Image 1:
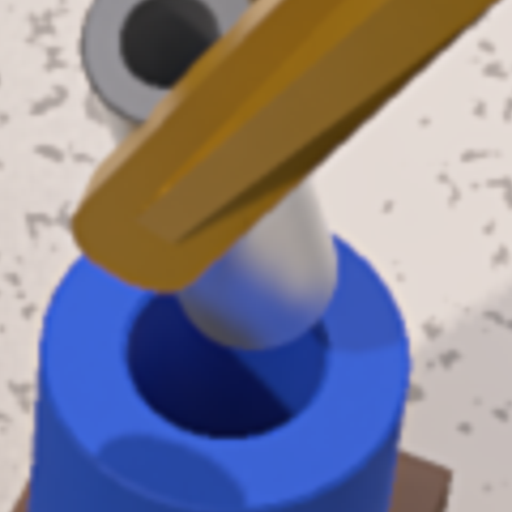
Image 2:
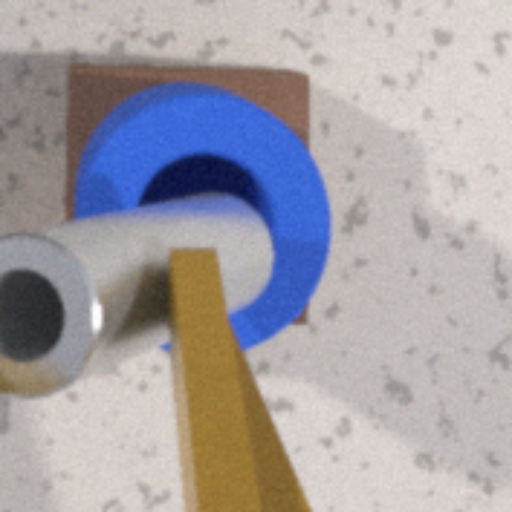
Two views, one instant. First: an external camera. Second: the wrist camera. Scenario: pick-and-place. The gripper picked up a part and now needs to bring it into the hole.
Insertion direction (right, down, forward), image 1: [-0.01, 0.46, 0.89]
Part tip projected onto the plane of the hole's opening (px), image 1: [246, 355]
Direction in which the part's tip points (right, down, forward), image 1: [0.16, 0.18, 0.97]
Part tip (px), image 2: [216, 253]
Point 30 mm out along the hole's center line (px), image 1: [251, 122]
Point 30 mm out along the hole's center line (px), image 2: [227, 264]
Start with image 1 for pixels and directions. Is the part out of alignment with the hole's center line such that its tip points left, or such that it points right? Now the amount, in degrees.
Right, 8°
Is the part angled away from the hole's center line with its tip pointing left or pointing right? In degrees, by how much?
Right, 8°
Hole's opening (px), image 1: [225, 352]
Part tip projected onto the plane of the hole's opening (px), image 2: [207, 238]
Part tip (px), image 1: [256, 270]
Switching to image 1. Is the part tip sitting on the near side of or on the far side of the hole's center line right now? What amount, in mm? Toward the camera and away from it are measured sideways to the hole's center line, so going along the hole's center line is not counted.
0 mm
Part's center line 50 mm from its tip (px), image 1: [177, 61]
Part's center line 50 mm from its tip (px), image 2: [44, 308]
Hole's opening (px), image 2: [203, 224]
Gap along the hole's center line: 11 mm
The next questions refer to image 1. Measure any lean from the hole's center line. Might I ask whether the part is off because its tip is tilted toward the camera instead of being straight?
No
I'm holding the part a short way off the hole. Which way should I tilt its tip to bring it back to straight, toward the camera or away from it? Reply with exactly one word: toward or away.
toward
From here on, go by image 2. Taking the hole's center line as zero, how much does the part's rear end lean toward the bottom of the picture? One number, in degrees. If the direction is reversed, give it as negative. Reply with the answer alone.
-3
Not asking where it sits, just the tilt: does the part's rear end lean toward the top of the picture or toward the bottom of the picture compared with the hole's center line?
Up
